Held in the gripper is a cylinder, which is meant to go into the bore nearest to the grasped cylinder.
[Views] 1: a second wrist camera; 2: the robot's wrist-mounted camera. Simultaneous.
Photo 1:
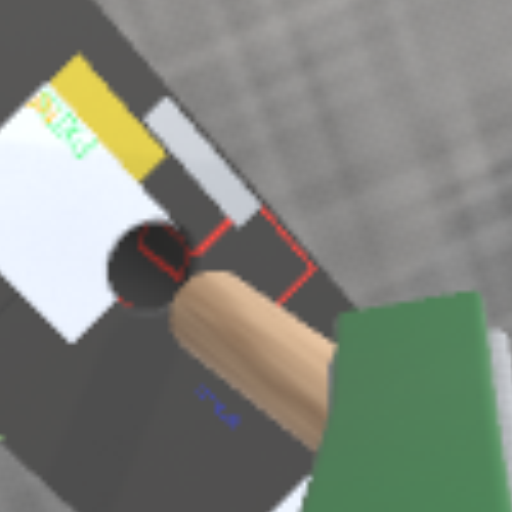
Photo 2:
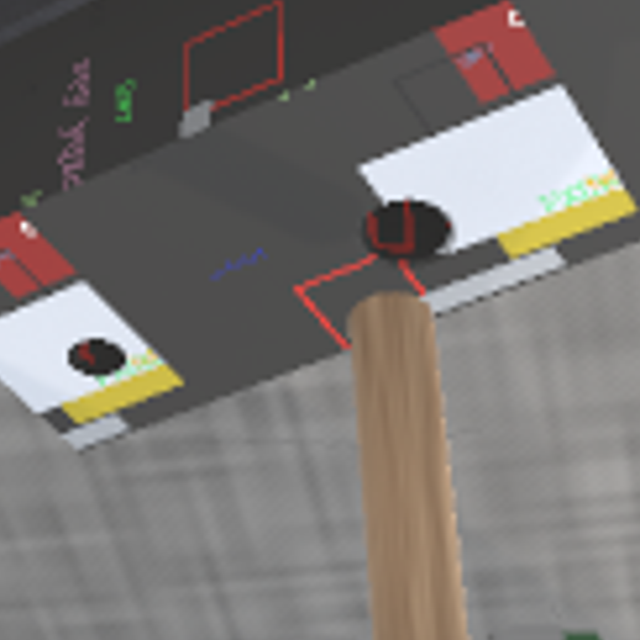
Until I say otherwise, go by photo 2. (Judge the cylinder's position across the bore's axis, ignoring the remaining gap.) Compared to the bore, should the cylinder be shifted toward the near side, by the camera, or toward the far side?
Toward the near side, 1.7 mm.
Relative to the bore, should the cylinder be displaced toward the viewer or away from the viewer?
Toward the viewer
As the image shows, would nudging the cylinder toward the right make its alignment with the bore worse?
No
